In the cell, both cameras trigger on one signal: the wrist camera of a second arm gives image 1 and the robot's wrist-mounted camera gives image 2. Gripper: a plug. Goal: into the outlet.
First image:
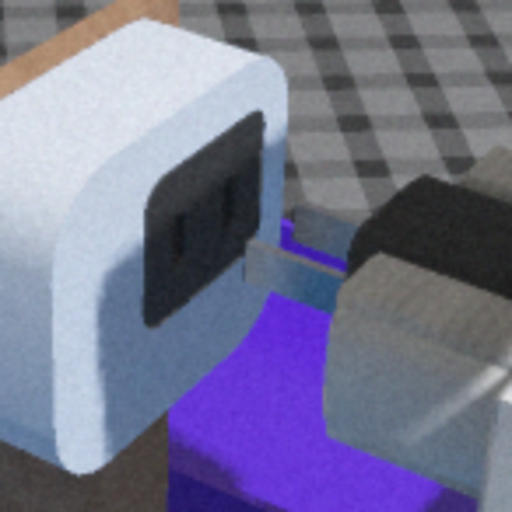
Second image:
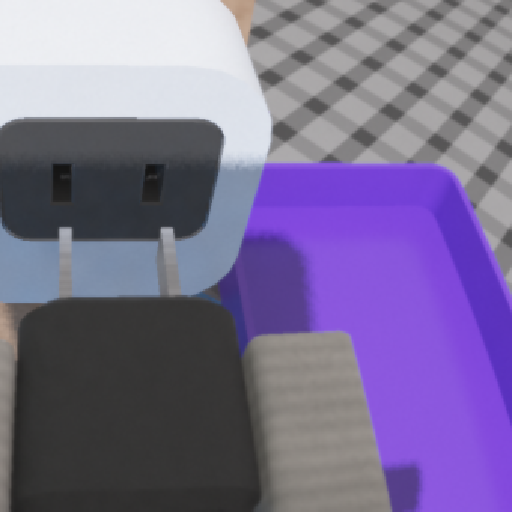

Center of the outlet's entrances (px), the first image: [205, 218]
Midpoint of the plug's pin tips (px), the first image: [270, 238]
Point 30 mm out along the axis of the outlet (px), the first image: [393, 288]
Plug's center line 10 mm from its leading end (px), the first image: [333, 262]
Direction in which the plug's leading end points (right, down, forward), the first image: [-0.85, -0.34, 0.39]
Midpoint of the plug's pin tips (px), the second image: [114, 241]
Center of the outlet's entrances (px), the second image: [107, 185]
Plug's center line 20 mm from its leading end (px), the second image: [122, 380]
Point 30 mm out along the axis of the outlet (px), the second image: [117, 378]
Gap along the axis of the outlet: 10.4 mm
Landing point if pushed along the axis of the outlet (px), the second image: [111, 183]
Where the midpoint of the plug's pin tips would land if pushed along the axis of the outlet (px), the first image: [207, 215]

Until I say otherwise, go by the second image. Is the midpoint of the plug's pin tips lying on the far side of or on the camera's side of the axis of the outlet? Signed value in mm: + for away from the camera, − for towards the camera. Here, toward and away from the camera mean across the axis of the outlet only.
-0.3
